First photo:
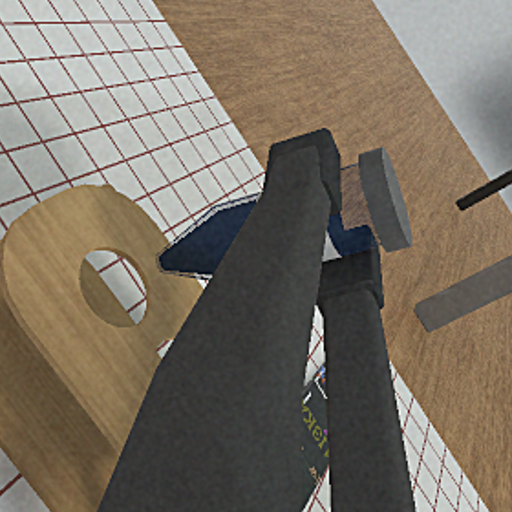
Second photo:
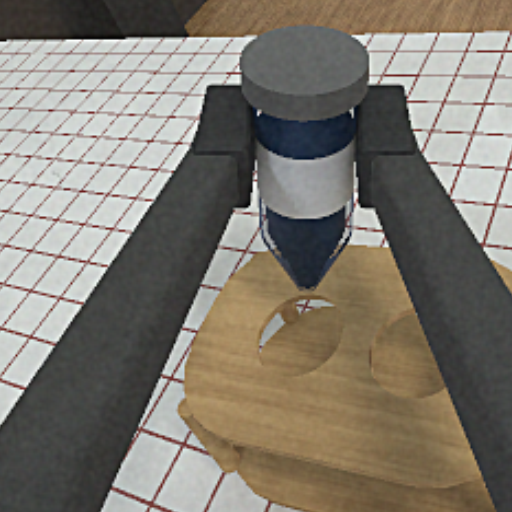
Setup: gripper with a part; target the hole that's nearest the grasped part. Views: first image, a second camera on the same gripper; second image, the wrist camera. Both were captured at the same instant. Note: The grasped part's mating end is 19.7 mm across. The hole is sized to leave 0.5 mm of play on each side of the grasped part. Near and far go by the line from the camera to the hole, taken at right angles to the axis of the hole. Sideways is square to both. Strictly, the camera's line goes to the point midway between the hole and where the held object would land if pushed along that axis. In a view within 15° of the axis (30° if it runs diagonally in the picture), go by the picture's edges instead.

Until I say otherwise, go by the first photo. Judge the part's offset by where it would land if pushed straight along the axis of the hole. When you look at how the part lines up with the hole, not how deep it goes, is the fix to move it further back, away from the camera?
No
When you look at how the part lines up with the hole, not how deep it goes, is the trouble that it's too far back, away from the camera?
Yes
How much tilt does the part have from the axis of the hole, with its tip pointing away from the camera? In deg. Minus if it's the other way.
-10
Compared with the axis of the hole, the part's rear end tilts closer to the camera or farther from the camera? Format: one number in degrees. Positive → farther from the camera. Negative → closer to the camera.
+10
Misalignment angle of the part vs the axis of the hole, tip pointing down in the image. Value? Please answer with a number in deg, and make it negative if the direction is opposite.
-16
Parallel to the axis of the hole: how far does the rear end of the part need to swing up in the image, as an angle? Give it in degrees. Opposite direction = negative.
+16
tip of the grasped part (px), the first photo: (160, 262)
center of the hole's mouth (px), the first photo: (116, 286)
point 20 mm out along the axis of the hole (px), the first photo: (175, 248)
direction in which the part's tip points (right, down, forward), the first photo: [-0.94, 0.29, 0.18]
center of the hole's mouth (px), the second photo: (299, 333)
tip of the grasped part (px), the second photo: (306, 283)
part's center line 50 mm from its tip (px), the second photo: (305, 104)
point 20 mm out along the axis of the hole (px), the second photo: (268, 277)
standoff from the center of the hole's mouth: 0.8 cm
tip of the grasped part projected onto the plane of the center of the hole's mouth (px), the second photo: (318, 304)
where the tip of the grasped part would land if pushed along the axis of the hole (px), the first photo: (139, 277)
